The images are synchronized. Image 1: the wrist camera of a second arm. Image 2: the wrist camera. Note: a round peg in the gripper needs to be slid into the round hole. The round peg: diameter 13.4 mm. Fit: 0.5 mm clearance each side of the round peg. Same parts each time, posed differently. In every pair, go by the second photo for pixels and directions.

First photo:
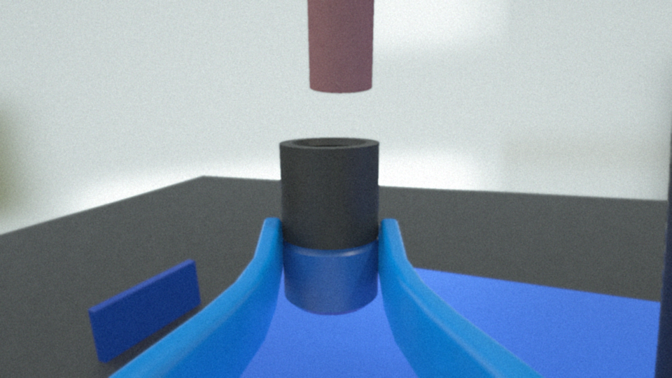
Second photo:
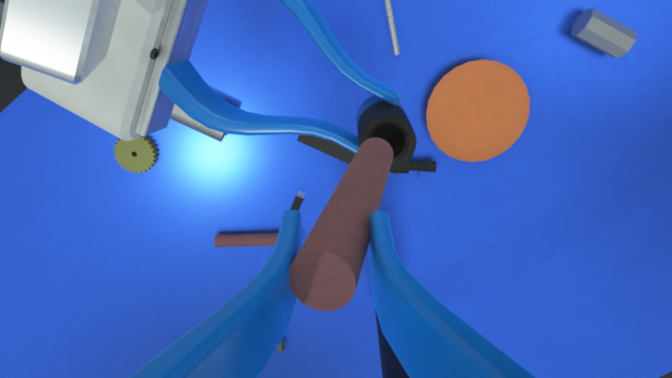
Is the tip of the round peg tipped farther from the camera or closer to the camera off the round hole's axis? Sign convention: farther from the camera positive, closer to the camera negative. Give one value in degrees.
+7
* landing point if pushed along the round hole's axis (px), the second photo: (373, 144)

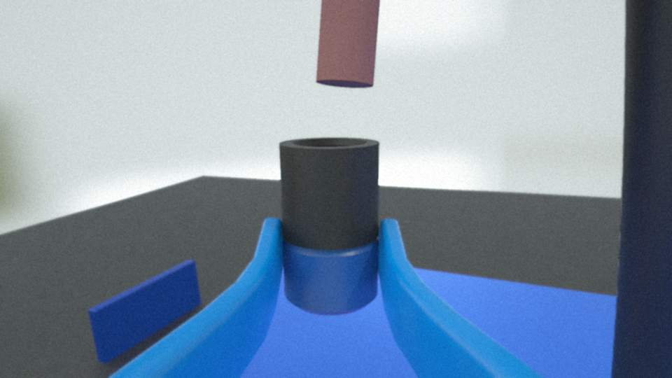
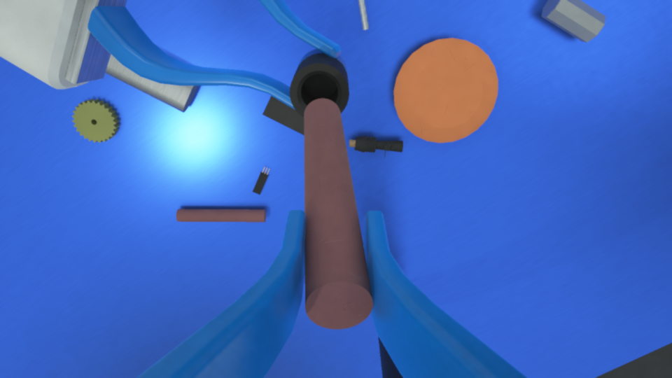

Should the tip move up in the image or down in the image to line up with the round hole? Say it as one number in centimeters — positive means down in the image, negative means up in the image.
-0.5

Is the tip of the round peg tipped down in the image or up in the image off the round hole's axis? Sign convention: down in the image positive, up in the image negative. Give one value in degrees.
-7
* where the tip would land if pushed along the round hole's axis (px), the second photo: (323, 106)

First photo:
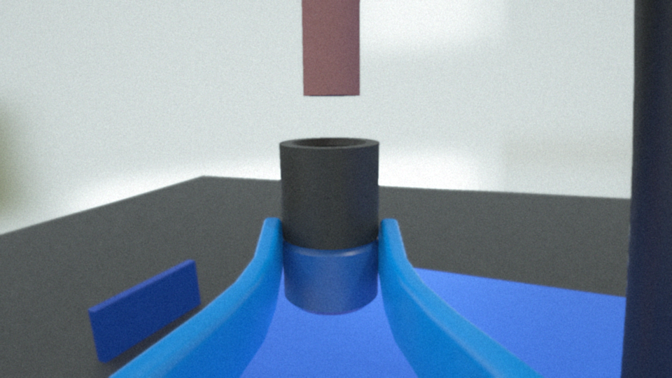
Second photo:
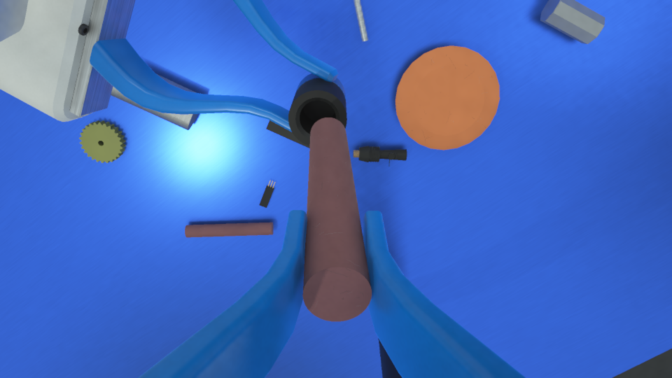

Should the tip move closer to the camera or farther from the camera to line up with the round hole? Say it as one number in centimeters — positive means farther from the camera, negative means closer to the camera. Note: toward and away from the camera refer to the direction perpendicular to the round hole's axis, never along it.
-0.2

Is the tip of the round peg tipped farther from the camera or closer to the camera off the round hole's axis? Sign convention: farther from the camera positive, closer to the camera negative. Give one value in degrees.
-1
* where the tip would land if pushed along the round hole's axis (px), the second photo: (328, 126)

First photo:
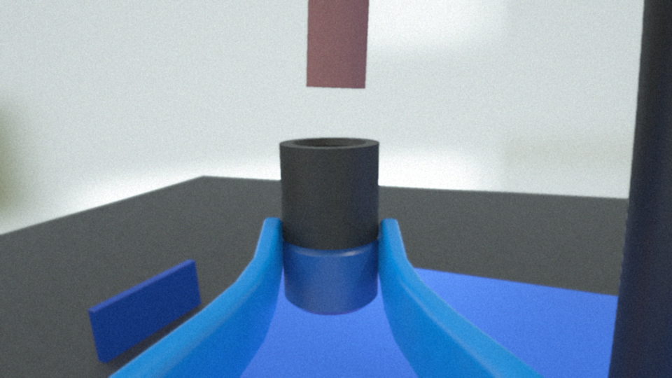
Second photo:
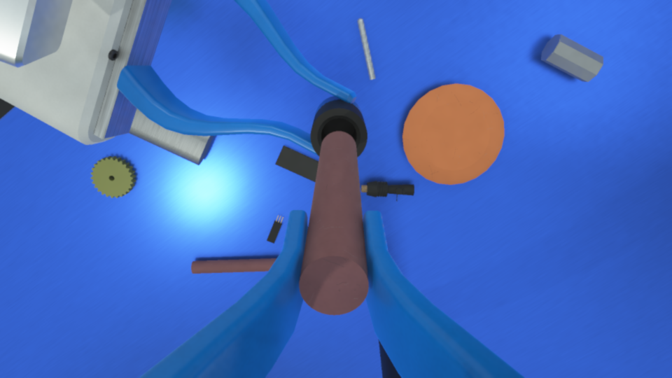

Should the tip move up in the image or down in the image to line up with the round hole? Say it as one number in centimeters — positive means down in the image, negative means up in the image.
-0.2

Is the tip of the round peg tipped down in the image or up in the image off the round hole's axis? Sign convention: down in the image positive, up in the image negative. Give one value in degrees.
-3
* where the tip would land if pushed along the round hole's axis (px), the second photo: (338, 141)
